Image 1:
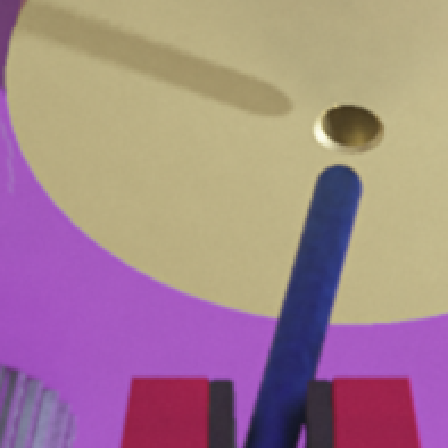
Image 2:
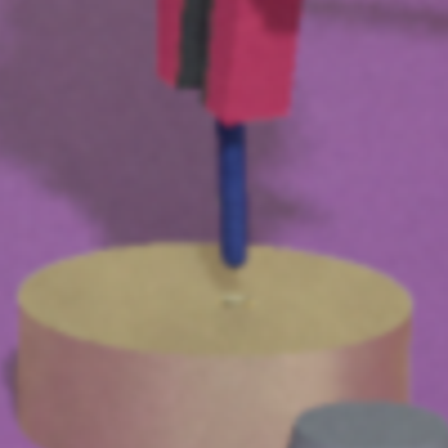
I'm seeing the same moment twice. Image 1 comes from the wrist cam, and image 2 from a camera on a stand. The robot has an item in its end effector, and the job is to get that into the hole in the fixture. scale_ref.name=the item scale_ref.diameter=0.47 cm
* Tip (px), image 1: [343, 170]
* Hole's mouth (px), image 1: [349, 129]
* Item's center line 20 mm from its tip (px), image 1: [299, 335]
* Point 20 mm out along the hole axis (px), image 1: [331, 292]
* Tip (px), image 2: [235, 269]
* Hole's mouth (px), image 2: [236, 301]
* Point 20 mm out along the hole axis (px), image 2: [239, 178]
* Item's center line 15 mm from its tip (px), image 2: [232, 175]
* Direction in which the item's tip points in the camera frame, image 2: [0.03, 1.00, 0.01]
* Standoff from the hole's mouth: 5.1 mm
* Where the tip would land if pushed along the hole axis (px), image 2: [234, 300]
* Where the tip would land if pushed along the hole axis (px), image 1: [347, 131]
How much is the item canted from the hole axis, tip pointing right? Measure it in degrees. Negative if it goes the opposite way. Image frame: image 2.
3
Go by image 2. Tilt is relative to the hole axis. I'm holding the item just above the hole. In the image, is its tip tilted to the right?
Yes
